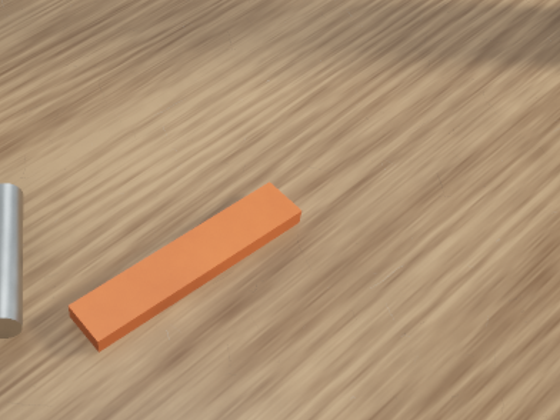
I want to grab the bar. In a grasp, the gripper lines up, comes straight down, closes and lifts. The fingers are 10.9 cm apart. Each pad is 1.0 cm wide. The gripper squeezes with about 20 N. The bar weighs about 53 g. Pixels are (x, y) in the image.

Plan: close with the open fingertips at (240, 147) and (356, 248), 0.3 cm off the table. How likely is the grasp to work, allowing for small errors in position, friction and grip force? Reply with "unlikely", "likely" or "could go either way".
unlikely
